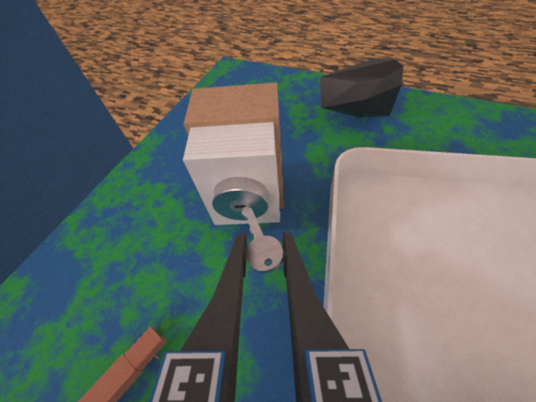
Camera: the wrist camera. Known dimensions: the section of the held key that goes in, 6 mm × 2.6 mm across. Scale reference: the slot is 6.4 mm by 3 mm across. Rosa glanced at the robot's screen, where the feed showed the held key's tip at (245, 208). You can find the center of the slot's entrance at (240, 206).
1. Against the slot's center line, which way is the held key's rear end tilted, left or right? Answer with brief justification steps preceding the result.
Tip at (245, 208)
30 mm back along its center line: (264, 252)
If it were straight, that would be at (242, 258)
The difference has a component of 20.9 px right
At about 1.99 px/mm, that's 20.9 / 1.99 = 10.5 mm
Its rear end leans asin(10.5 / 30) = 20° that way, so its tip points left
=> Right

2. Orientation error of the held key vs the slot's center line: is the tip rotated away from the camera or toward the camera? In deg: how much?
Away, 6°

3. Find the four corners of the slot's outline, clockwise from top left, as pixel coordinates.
(234, 205), (245, 204), (246, 207), (235, 208)

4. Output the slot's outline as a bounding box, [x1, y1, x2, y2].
[234, 204, 246, 208]

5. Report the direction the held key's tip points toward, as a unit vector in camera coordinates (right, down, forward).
[-0.36, -0.74, 0.57]

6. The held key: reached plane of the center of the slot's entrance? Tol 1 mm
Yes

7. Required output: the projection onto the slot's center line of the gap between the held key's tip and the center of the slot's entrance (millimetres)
0.5 mm

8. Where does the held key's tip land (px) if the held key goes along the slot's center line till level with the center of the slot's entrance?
(245, 207)

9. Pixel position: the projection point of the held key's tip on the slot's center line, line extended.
(240, 207)
